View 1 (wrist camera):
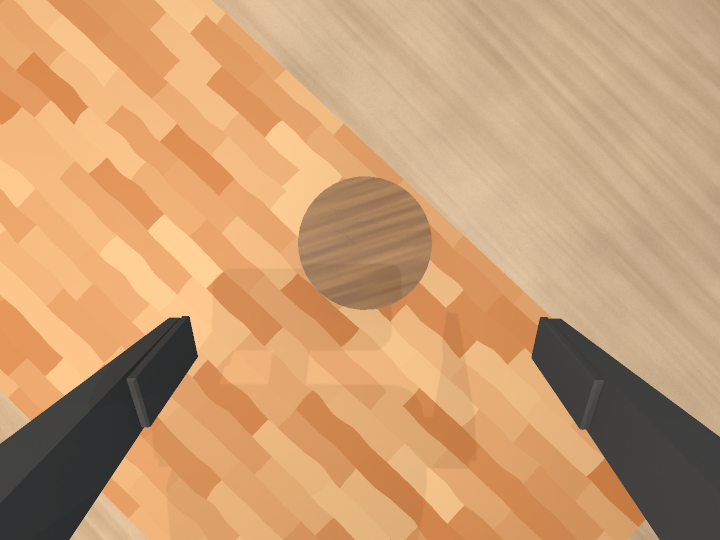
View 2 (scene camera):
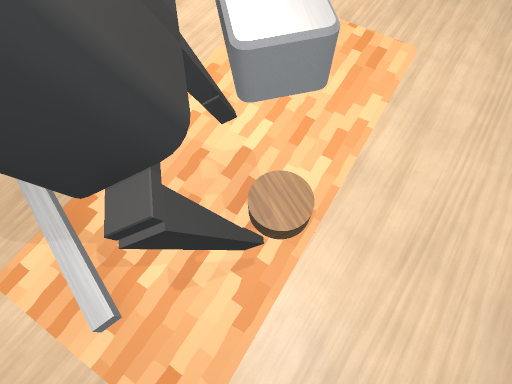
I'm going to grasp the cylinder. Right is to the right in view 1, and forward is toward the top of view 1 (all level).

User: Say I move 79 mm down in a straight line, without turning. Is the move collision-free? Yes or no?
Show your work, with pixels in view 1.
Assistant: Path of the gripper's tip: (363, 336) to (363, 312)
Height above the table: 74 mm to -4 mm
After 73 mm, a finger hits the table at (465, 325).
Answer: No
